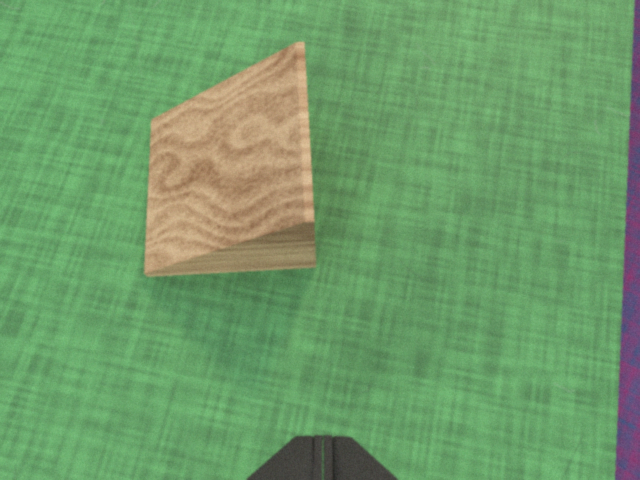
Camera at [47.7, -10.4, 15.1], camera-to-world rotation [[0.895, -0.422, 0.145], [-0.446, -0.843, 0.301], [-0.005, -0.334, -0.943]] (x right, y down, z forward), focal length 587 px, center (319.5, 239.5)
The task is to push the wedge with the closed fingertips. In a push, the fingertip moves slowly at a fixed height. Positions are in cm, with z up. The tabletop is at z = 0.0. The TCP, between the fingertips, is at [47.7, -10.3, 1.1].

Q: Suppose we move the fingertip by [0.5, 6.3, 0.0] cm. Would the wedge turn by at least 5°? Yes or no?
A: Yes
